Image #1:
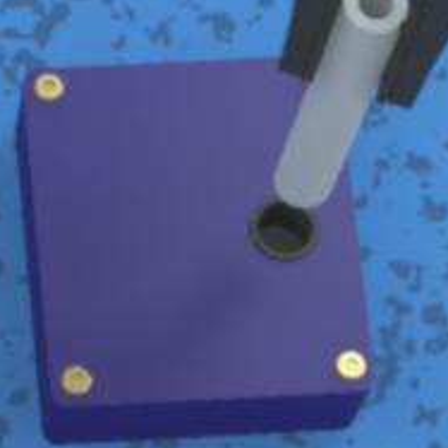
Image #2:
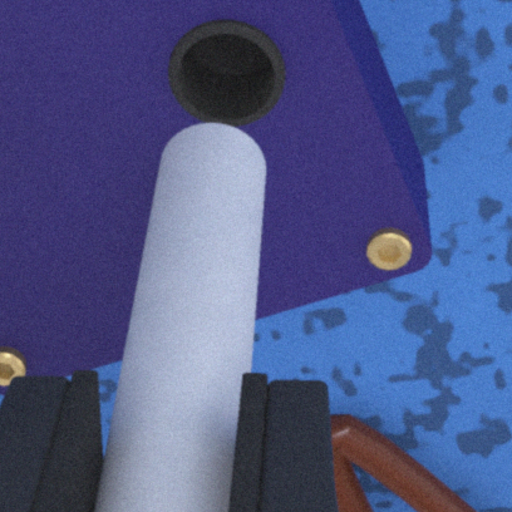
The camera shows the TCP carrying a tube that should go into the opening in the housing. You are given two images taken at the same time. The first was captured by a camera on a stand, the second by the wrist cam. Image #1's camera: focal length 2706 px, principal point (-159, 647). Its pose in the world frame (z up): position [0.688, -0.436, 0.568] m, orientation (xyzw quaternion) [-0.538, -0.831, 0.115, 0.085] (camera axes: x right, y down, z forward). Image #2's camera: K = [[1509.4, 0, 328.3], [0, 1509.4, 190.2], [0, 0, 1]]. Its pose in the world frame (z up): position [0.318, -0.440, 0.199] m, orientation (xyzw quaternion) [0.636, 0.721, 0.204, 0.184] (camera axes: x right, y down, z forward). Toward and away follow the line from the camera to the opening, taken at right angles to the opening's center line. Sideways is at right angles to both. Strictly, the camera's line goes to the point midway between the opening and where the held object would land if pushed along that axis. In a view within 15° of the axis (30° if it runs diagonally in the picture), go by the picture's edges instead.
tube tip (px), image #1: (303, 181)
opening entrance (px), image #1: (284, 227)
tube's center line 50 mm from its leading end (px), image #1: (350, 66)
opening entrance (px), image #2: (226, 77)
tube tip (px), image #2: (213, 168)
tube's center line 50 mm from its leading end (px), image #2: (174, 461)
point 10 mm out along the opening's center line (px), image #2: (221, 115)
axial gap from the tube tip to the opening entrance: 22.9 mm
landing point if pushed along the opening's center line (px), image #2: (225, 77)
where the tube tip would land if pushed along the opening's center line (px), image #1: (284, 227)

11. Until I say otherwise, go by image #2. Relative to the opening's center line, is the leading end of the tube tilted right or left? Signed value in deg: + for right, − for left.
-0.1

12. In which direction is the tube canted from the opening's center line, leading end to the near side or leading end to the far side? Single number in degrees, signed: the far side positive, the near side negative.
-0.2
